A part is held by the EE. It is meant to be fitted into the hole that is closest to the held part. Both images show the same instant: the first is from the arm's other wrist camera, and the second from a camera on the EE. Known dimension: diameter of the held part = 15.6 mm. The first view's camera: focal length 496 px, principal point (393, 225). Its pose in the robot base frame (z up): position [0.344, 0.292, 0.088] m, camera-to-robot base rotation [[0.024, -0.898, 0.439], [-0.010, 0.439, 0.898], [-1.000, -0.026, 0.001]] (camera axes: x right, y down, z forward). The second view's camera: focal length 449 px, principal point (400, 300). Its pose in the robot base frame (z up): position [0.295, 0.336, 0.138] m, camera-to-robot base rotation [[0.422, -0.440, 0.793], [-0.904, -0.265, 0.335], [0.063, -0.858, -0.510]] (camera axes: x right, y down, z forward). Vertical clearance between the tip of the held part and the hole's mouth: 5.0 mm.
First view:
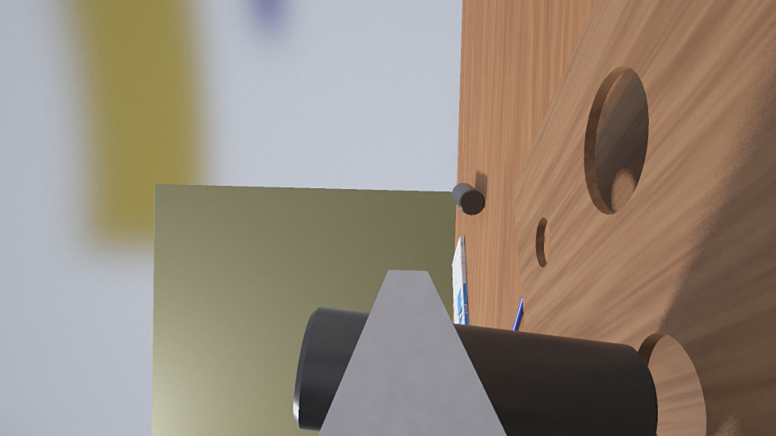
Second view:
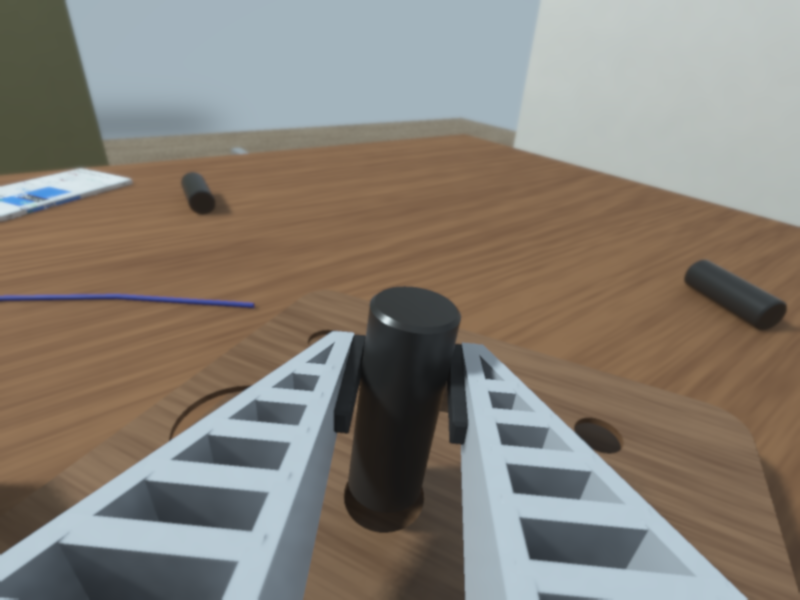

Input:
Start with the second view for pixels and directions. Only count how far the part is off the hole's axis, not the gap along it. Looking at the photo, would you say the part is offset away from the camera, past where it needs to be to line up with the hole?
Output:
No
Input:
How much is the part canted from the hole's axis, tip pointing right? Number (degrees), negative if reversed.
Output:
-4
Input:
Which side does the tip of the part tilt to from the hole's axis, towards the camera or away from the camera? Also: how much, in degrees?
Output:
4° towards
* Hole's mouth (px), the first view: (664, 400)
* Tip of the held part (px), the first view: (628, 405)
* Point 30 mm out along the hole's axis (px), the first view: (438, 394)
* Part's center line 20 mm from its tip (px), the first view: (478, 386)
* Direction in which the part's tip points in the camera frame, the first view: [0.99, 0.12, 0.00]
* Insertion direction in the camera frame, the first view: [1.00, 0.03, 0.00]
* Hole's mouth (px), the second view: (384, 494)
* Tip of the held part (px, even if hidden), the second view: (384, 482)
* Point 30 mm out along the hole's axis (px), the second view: (391, 390)
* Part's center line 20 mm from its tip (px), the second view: (397, 409)
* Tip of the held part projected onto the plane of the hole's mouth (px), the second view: (383, 497)
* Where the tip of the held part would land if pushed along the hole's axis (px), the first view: (666, 406)
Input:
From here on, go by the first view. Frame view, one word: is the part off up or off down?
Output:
down
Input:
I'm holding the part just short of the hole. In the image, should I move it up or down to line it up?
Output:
up
